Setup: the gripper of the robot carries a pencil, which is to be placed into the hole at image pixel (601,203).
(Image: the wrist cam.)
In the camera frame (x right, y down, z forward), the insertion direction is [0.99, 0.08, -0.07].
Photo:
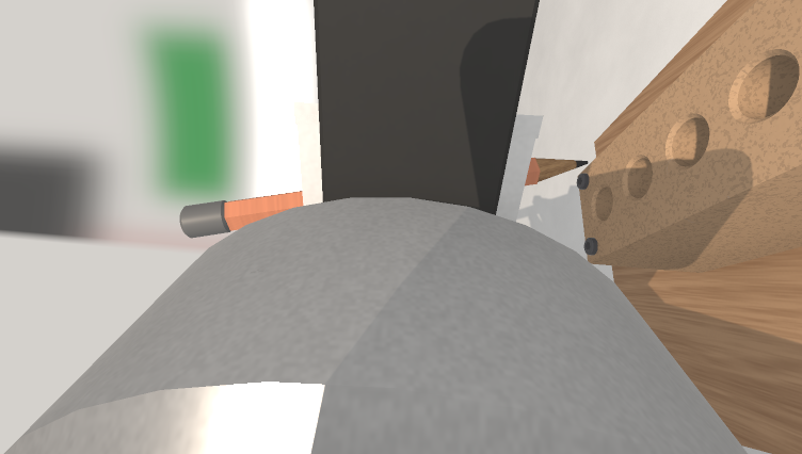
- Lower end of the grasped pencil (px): [587, 162]
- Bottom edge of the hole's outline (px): [599, 220]
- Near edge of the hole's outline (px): [611, 205]
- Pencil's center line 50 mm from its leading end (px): [454, 182]
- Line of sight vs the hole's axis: 62°
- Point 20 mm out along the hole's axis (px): [547, 199]
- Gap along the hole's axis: 0.0094 m
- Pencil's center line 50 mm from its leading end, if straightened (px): [448, 153]
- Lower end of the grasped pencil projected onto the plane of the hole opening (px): [614, 164]
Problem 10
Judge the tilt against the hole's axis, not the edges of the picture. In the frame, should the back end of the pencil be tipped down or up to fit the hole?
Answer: up
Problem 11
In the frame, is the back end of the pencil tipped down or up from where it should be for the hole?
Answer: down
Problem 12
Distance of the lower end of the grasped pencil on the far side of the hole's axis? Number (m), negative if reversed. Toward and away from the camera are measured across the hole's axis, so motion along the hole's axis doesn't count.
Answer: -0.0047
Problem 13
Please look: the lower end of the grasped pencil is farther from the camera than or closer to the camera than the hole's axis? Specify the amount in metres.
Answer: Closer, 0.0047 m
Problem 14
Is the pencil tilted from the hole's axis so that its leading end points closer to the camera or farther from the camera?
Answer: Farther
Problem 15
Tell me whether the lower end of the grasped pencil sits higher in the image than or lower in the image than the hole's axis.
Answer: Higher
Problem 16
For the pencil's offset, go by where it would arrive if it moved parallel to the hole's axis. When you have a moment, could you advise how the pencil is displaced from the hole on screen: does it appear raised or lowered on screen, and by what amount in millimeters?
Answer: Raised, 14.8 mm
